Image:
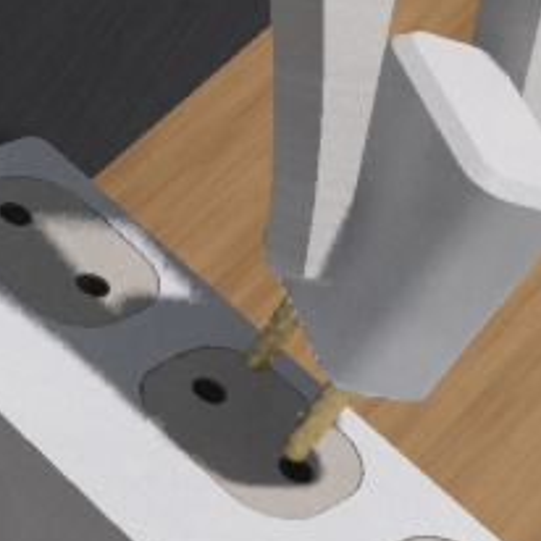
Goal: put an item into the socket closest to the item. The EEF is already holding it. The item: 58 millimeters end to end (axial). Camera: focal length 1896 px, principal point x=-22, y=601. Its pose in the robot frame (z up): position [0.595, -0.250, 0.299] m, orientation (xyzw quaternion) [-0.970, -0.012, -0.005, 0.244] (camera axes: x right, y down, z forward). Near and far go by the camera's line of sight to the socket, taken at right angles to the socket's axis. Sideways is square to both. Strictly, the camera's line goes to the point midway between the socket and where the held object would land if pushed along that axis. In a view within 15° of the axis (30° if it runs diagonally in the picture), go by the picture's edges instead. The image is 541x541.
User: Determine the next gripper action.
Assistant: Tilt the item's tail end 7 deg left and 5 deg to the near side, pivoting on its leading end. Roll it 29 deg counterclockwise, as seen from its tail end. Move the item 1.2 mm left and 3.3 mm to the near side. Then slide it straight in.

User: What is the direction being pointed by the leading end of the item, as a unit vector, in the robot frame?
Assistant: [-0.39, -0.24, -0.89]

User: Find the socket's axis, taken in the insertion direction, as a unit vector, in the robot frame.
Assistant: [-0.25, -0.22, -0.94]

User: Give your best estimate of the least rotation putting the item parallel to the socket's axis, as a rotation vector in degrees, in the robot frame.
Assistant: [2, -8, 2]

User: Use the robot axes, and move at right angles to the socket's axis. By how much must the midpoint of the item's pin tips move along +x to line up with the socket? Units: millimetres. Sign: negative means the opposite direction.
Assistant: -2.3

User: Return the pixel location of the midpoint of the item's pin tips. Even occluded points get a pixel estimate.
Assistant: x=272, y=408

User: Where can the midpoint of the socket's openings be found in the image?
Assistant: x=252, y=429

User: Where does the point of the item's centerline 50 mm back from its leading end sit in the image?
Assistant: x=459, y=155

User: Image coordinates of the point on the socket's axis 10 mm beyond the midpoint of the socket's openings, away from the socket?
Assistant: x=276, y=383

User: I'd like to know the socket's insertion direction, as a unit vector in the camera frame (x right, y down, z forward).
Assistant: [-0.27, 0.64, 0.72]

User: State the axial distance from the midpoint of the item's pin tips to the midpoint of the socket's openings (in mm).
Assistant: 2.9 mm

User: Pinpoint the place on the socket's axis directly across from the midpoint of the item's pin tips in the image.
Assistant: x=259, y=416
